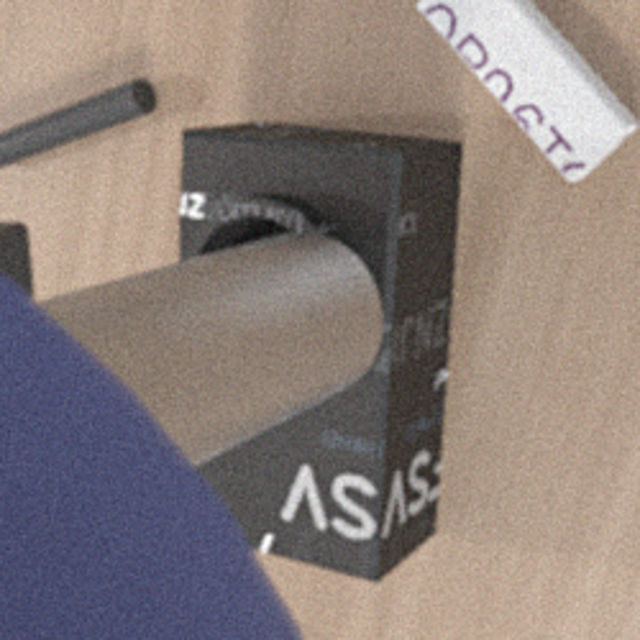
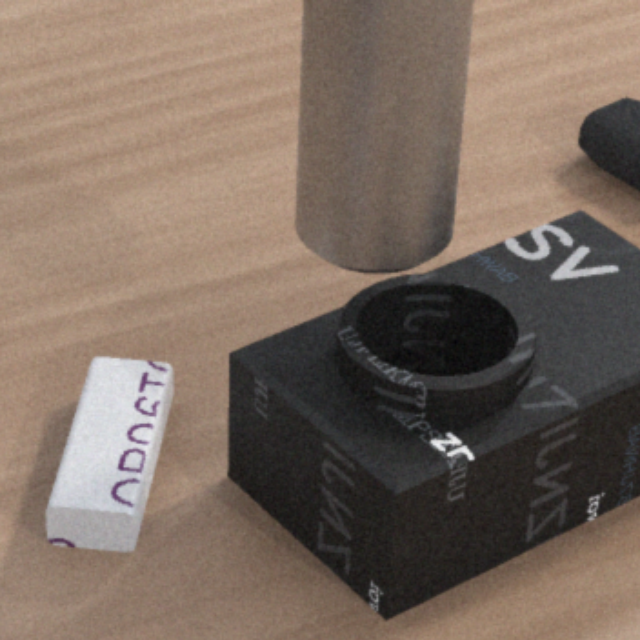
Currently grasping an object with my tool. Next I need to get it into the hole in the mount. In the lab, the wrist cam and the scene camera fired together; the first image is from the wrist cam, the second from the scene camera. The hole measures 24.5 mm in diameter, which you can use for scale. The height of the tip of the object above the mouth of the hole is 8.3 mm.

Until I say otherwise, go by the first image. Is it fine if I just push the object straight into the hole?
Not yet. Move the object 5.9 mm toward the top of the picture and 14.2 mm away from the viewer. Then guide it straight in.
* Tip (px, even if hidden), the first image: (315, 311)
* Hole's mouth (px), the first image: (256, 291)
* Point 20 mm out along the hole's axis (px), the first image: (183, 315)
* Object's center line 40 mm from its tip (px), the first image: (151, 374)
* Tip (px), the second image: (373, 236)
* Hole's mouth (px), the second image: (437, 327)
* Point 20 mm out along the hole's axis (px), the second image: (447, 215)
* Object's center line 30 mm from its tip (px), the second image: (384, 61)
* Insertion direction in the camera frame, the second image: [-0.01, 0.77, 0.64]
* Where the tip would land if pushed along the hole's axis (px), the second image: (370, 281)
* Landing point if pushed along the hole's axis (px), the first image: (341, 301)
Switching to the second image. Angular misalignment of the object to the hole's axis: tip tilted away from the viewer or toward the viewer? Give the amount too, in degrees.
0°
